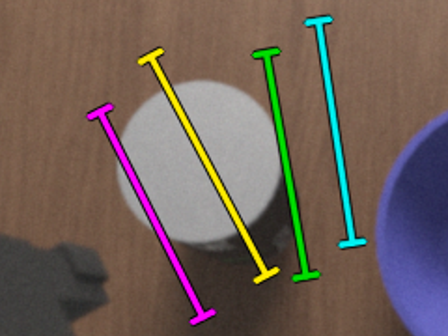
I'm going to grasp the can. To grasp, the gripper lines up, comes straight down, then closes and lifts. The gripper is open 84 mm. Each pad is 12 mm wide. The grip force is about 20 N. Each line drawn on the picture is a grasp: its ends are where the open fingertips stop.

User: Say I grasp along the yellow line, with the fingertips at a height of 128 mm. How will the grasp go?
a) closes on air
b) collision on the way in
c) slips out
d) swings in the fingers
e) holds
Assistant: e
